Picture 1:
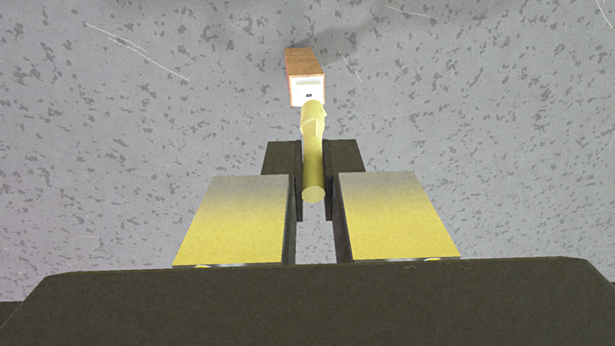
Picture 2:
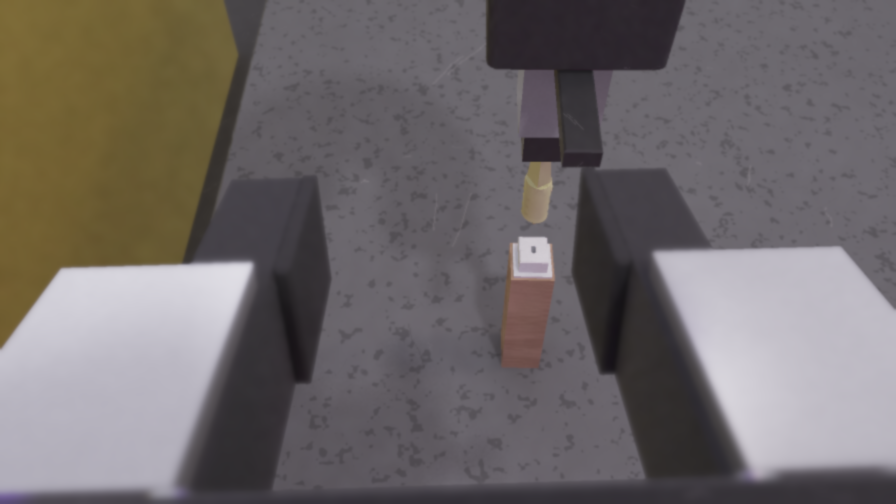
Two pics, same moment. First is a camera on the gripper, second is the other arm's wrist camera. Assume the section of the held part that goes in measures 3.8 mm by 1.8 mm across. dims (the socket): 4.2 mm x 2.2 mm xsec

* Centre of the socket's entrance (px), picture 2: (533, 249)
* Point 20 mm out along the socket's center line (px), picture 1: (313, 109)
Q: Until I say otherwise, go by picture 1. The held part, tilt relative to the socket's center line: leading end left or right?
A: Right
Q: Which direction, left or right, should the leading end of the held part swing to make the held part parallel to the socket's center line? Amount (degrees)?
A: Left, 6°
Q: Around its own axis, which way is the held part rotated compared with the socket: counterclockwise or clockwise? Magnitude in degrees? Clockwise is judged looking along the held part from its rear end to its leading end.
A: Can't tell exactly from this view: somewhere between 12° counterclockwise and 44° counterclockwise. A closer look or another angle would help.
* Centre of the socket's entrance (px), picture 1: (308, 95)
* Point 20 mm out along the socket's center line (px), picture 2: (538, 217)
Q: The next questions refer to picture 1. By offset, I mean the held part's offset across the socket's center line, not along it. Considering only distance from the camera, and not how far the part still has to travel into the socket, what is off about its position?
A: It is too close to the camera
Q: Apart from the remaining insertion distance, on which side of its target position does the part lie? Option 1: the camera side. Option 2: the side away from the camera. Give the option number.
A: 1
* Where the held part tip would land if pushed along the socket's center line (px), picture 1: (308, 92)
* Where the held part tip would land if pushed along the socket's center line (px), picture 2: (529, 250)
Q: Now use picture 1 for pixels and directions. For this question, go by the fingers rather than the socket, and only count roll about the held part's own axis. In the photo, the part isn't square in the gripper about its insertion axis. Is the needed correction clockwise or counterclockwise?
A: Clockwise
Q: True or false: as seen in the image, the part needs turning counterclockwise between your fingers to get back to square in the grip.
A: False
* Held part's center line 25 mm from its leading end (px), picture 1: (312, 126)
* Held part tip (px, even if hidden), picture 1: (312, 104)
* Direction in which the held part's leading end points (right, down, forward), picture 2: [0.02, 0.55, 0.83]
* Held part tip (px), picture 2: (533, 220)
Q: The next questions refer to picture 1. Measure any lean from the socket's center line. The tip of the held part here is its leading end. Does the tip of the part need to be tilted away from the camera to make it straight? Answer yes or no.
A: no
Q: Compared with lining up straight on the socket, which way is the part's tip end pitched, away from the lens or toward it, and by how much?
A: Away from the lens, 3°
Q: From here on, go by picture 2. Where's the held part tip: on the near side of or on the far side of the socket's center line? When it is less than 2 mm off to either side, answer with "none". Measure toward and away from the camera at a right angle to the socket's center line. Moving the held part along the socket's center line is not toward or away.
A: none
